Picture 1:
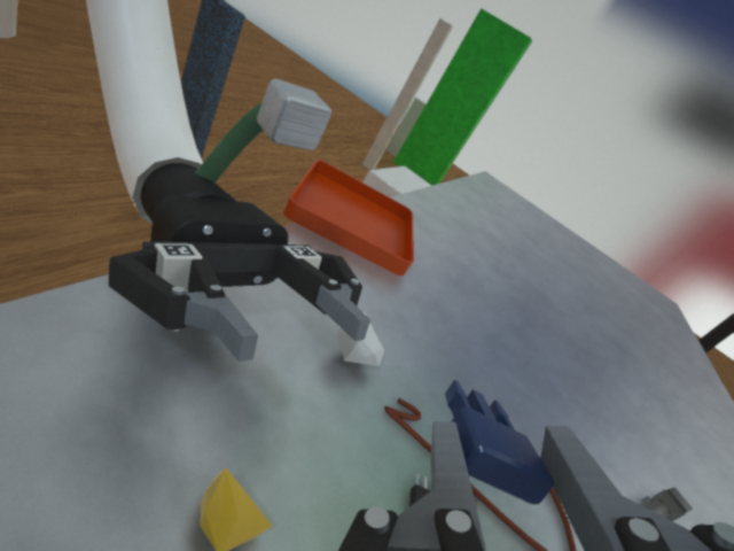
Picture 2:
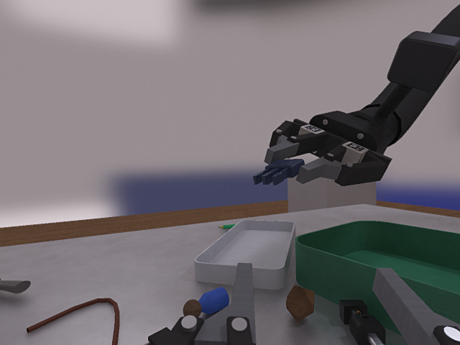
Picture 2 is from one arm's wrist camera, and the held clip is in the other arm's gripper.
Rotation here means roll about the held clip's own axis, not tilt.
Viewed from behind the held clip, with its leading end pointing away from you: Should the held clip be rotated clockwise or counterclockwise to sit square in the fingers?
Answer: Counterclockwise

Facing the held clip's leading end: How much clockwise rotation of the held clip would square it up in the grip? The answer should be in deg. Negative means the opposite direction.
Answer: 28

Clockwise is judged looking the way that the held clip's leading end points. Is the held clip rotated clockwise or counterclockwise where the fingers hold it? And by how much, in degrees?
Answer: 28 degrees clockwise

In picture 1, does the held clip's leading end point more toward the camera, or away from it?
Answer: Away
